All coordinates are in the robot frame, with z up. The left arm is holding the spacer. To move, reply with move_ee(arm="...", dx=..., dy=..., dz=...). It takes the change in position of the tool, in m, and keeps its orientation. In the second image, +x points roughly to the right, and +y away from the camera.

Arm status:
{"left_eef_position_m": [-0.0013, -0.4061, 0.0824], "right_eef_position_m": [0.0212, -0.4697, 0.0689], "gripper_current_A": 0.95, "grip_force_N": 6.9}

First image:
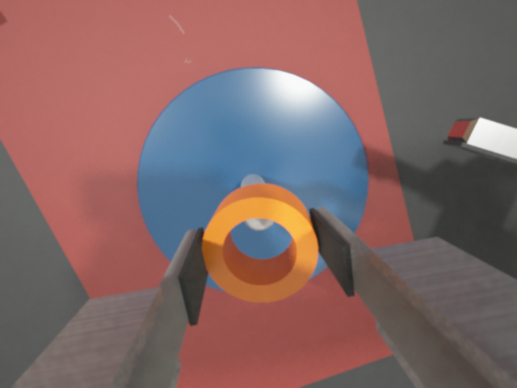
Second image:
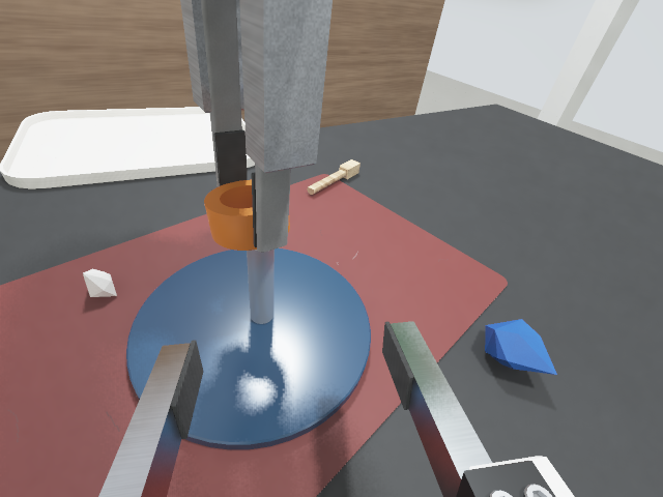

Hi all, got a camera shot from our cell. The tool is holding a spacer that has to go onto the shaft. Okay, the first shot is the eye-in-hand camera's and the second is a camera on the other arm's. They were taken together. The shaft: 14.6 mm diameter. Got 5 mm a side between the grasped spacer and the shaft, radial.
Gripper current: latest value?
0.95 A
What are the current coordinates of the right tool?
[0.0212, -0.4697, 0.0689]
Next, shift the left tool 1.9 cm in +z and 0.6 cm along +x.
move_ee(arm="left", dx=0.0060, dy=0.0000, dz=0.0190)
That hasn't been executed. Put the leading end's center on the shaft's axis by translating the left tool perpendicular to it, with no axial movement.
move_ee(arm="left", dx=0.0039, dy=0.0016, dz=0.0000)
